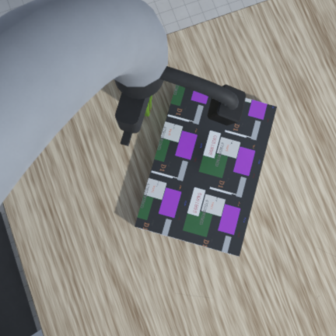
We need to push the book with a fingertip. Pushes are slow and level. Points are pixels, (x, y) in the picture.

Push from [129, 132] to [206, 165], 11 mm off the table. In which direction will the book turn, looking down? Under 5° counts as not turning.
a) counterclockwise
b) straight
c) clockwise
b
